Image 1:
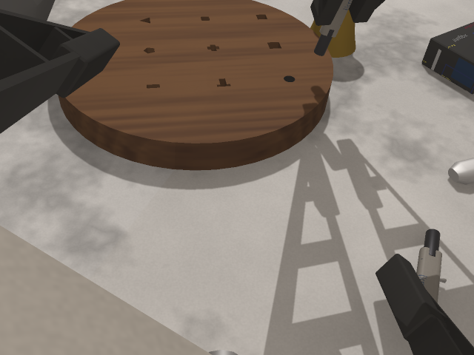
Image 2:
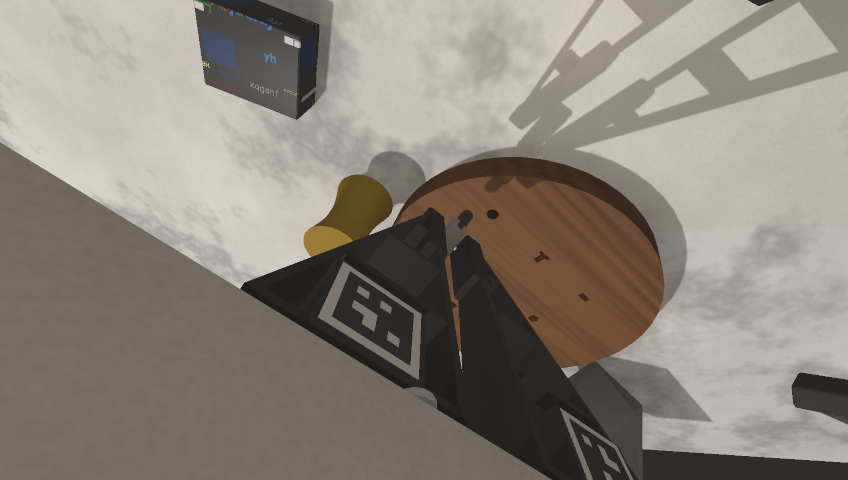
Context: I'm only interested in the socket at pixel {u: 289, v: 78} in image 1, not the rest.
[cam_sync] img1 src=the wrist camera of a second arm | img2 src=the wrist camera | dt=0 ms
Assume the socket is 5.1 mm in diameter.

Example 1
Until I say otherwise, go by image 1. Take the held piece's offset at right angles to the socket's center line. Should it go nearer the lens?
Yes

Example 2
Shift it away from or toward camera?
Toward

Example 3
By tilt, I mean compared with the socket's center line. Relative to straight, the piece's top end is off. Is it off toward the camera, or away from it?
away

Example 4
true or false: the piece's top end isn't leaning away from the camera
false

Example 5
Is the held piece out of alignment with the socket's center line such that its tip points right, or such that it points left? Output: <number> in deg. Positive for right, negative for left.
-12

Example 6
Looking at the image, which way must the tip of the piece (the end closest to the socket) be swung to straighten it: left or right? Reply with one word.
right

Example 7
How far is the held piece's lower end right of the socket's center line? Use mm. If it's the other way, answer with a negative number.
10.6
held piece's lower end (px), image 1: (318, 53)
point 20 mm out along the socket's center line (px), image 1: (295, 37)
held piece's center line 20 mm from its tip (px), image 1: (338, 9)
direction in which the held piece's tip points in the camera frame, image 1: [-0.28, 0.71, 0.65]
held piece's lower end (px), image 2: (467, 215)
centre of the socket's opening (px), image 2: (492, 214)
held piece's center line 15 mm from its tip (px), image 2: (452, 234)
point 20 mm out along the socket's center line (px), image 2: (484, 246)
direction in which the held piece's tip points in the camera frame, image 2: [0.43, -0.50, 0.76]
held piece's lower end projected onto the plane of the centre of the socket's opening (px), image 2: (473, 196)
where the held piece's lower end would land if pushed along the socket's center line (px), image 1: (313, 77)

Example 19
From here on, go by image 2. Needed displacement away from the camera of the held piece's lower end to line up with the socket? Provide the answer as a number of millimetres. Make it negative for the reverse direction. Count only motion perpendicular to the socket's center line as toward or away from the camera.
6.2
